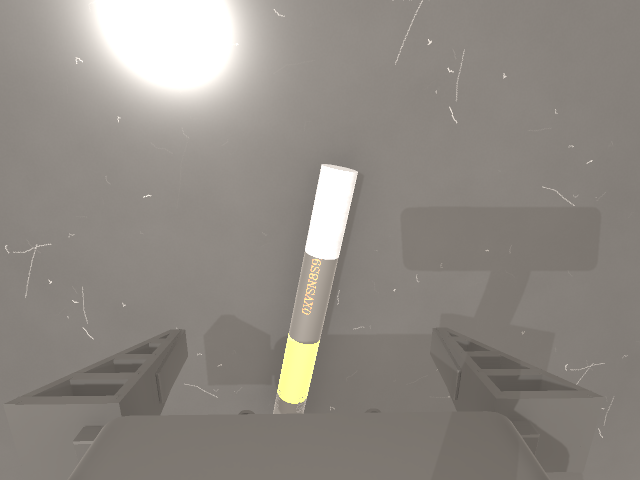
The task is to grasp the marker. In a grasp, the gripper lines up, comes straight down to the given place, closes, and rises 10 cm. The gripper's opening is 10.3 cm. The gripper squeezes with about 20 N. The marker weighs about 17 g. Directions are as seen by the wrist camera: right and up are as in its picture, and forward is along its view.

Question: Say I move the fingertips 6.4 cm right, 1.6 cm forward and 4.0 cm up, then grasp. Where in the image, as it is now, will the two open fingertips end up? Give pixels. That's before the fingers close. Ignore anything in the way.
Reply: (337, 246) and (556, 246)

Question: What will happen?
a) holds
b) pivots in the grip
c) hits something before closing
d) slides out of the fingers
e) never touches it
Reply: c

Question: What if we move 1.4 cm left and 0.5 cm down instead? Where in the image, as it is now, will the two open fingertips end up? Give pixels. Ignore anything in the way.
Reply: (152, 354) and (396, 352)

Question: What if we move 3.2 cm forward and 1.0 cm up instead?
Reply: (209, 305) and (412, 304)
